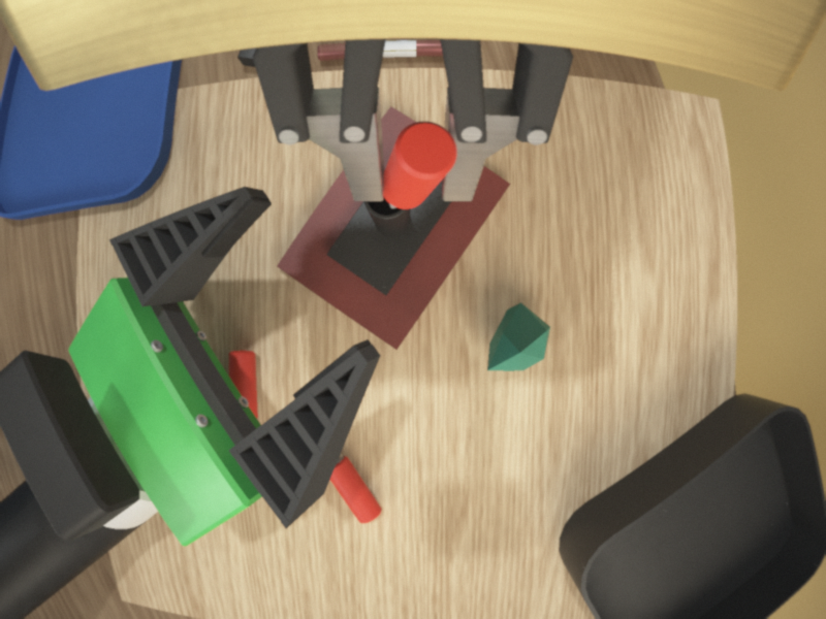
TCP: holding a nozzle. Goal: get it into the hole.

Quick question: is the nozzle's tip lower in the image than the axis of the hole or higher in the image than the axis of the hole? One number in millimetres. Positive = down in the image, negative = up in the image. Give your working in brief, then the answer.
Tip at [393, 205], hole at [386, 196]
Gap along the axis ≈ 7.4 mm
Pushed straight in, it lands at [393, 209]
Its miss has a component of 13.5 px down in the image
Scale that way ≈ 2.65 px/mm
Offset = 13.5 / 2.65 = 5.1 mm
So: 5.1

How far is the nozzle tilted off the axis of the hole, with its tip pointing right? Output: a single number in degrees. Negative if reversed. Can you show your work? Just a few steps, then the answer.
Tip at [393, 205]
50 mm back along its center line: [417, 164]
If it were straight, that would be at [384, 165]
The difference has a component of 32.7 px right
At about 4.07 px/mm, that's 32.7 / 4.07 = 8.0 mm
Its top leans asin(8.0 / 50) = 9° that way, so its tip points left
So: -9

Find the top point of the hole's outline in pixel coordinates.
[386, 176]

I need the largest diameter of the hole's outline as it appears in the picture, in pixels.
40 px

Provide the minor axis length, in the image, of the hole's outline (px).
38 px

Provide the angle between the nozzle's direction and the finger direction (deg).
30°

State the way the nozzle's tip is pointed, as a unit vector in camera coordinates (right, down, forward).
[-0.16, -0.01, 0.99]

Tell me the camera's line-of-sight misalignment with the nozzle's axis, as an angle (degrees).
14°

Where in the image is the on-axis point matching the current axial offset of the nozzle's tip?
[385, 191]
